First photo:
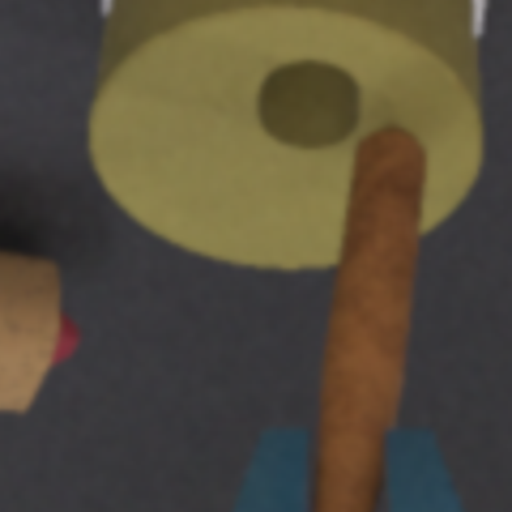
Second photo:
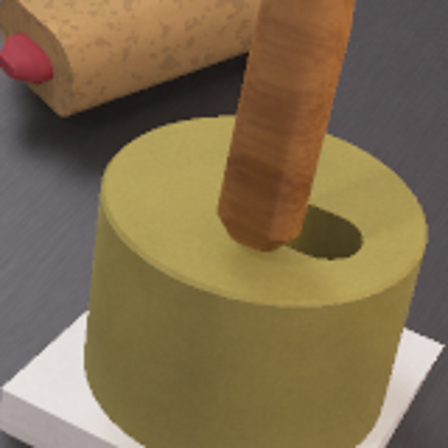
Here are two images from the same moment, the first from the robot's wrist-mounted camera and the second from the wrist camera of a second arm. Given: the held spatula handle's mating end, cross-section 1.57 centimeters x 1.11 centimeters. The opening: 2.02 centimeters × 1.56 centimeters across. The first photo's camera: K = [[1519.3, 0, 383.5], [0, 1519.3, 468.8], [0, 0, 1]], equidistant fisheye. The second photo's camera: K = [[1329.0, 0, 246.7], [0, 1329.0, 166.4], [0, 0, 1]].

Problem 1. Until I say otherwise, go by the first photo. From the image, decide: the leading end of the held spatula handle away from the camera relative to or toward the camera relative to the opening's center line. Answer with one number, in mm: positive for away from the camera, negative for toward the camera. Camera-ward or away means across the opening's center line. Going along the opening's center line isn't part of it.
6.1
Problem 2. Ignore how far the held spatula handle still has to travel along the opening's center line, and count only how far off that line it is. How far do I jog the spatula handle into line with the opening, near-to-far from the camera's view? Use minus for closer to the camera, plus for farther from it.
-6.1 mm
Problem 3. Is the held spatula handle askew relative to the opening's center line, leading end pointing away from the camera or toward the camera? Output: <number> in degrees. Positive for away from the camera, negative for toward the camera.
0
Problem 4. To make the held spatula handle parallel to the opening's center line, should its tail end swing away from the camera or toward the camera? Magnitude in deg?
0°
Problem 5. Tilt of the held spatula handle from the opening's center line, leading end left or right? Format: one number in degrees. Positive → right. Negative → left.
6
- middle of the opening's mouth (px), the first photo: [309, 106]
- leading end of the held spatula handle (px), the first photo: [393, 146]
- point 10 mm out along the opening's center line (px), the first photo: [307, 154]
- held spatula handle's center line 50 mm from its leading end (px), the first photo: [356, 418]
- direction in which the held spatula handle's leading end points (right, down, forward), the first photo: [0.10, -0.86, 0.49]
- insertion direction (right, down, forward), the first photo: [0.00, -0.87, 0.49]
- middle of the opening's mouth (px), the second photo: [310, 229]
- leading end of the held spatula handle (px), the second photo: [254, 239]
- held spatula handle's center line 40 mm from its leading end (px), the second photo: [301, 33]
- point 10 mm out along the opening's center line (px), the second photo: [320, 185]
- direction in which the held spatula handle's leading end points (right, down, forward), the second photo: [-0.19, 0.88, 0.44]
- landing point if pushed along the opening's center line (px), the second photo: [252, 251]
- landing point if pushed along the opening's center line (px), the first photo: [393, 133]
